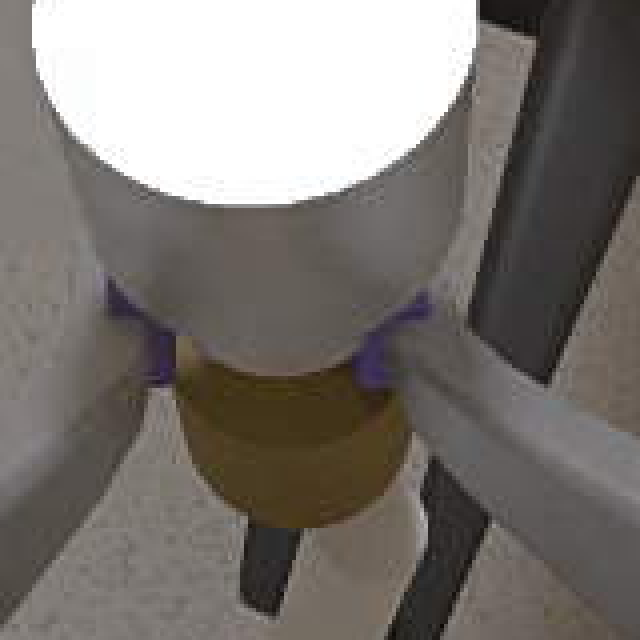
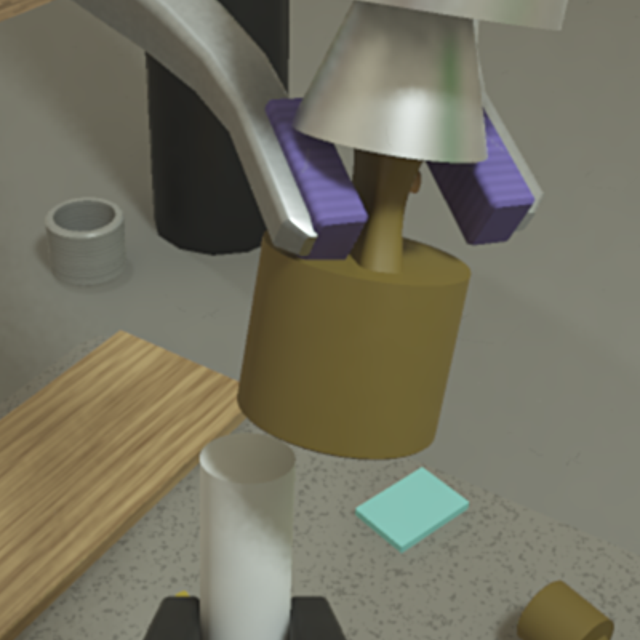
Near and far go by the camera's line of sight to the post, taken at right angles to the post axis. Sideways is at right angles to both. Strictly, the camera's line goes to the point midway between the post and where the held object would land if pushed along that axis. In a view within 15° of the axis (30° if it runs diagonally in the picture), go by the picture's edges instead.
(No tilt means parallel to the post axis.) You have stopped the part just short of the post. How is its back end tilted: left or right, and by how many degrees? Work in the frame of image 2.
Right, 8°
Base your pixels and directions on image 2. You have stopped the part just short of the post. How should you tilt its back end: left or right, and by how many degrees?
Left, 8°
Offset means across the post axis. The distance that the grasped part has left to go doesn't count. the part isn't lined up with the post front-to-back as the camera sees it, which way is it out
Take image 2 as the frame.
forward, toward the camera
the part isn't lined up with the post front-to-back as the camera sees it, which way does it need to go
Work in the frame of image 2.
back, away from the camera
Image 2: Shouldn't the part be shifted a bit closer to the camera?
No
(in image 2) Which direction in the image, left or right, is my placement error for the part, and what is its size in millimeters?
Right, 10 mm
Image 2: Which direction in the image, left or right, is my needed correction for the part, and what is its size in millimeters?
Left, 10 mm
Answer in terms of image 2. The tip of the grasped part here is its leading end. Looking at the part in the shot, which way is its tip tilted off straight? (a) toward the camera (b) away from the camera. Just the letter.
a
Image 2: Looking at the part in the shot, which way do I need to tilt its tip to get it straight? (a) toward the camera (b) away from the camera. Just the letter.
b
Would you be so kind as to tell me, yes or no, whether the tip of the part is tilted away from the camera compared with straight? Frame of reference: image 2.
No
